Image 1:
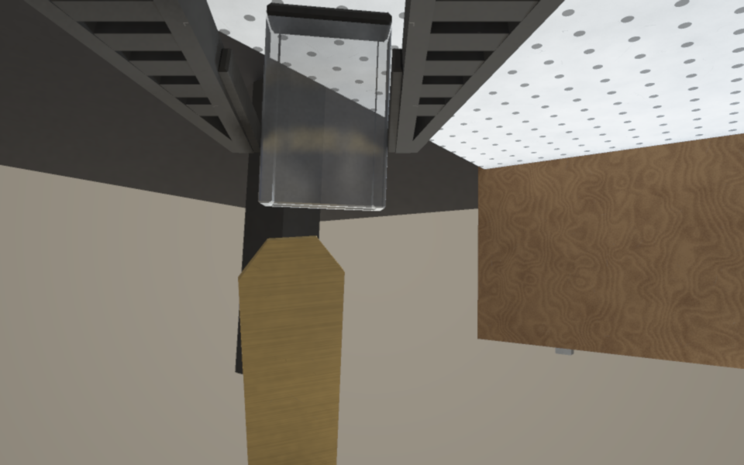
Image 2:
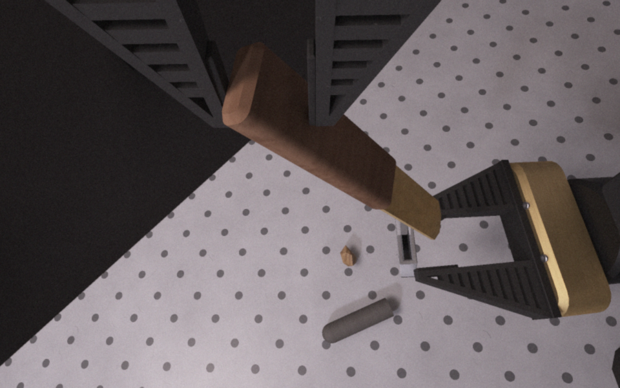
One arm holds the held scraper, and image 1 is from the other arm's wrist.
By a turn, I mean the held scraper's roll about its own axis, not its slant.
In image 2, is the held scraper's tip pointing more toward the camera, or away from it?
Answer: Away

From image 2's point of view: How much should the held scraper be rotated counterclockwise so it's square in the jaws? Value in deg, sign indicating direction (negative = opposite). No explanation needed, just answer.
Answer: 13

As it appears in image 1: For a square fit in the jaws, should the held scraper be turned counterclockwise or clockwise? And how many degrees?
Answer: 13° clockwise
